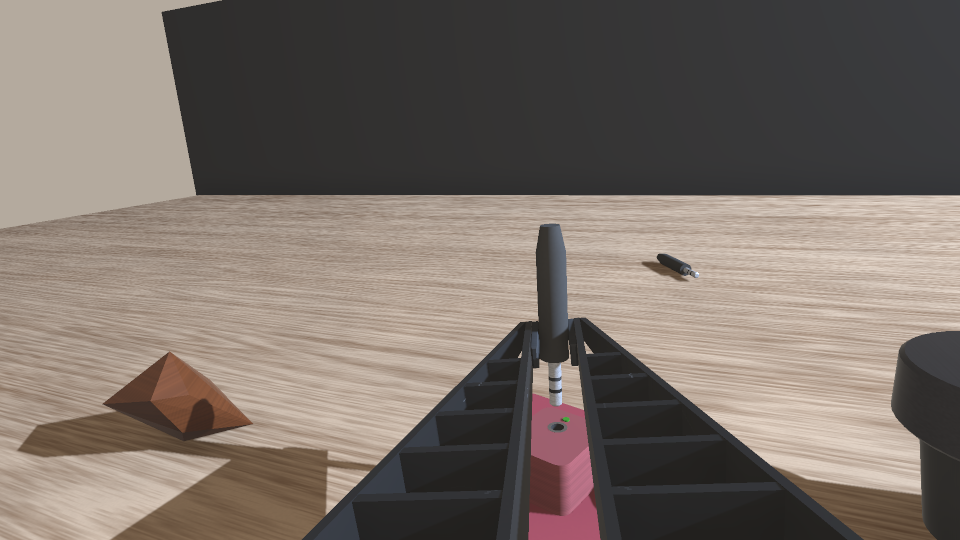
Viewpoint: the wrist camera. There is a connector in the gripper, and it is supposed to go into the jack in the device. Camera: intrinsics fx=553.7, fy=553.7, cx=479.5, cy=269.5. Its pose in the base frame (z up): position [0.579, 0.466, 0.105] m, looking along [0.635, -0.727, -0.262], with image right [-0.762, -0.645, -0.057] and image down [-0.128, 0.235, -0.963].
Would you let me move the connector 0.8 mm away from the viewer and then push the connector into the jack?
Yes. It's already straight, so go ahead.

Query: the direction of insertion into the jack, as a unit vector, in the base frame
[0.00, 0.00, -1.00]

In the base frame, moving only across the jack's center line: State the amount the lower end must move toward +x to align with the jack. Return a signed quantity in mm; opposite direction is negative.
0.2

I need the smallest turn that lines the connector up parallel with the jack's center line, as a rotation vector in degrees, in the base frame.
[-1, -1, 0]

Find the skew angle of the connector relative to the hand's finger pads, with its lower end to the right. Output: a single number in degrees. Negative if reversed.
-3.0

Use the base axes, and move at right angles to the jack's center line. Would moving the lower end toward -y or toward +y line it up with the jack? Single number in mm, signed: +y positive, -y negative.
-0.8
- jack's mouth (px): (557, 427)
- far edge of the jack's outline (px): (557, 423)
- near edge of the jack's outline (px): (557, 430)
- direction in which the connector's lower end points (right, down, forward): [0.06, 0.97, 0.23]
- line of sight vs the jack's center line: 58.8 degrees
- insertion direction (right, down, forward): [0.06, 0.96, 0.26]
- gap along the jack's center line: 7.6 mm
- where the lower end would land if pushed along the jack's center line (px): (556, 428)
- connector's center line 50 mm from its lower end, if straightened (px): (551, 227)
